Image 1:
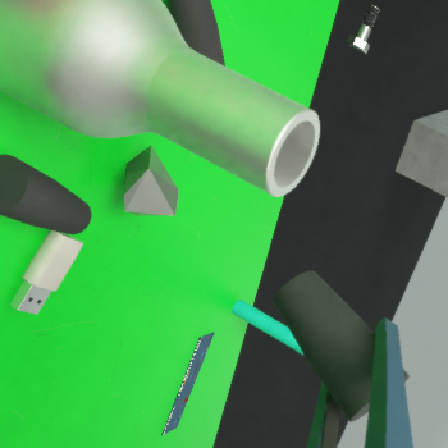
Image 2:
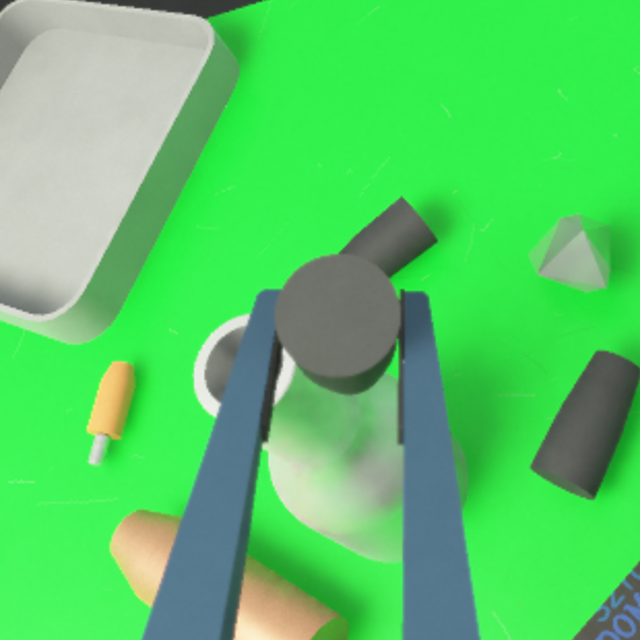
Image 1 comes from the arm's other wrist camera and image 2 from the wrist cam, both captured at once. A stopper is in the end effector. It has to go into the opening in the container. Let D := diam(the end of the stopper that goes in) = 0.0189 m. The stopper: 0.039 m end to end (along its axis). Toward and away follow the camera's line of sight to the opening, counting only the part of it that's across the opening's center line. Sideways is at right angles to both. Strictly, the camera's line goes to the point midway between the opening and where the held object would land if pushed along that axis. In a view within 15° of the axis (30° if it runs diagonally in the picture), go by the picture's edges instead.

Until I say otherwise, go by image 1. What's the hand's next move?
Tilt the stopper's tail end 21.5° up in the image and 3.9° away from the camera, pivoting on its tip. Move the stopper 3.23 cm up in the image and 0.48 cm towards the camera. Then push it straight in.

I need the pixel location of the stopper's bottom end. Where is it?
(294, 287)

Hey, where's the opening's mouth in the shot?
(295, 154)

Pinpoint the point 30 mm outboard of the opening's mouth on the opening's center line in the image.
(389, 203)

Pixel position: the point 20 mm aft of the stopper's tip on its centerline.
(337, 343)

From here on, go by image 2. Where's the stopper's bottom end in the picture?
(349, 358)

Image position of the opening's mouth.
(243, 365)

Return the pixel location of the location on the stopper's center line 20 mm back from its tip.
(343, 338)

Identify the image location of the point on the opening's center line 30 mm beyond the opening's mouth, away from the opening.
(176, 312)

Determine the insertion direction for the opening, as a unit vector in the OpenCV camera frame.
[0.34, 0.45, 0.83]

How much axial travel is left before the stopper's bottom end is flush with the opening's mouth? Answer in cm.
1.62 cm

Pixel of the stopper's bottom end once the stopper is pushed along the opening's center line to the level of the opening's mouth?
(376, 385)

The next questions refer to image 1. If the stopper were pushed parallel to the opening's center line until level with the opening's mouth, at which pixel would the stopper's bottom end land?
(247, 261)

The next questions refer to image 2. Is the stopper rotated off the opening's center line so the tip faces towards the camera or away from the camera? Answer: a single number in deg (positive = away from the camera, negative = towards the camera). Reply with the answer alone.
21.5

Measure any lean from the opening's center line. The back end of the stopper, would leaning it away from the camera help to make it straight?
Yes
